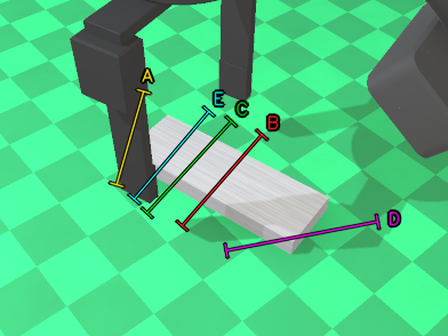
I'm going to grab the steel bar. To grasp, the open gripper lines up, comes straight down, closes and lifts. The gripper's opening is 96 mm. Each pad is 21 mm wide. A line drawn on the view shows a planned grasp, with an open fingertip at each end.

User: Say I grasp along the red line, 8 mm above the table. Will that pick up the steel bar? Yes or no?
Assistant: Yes
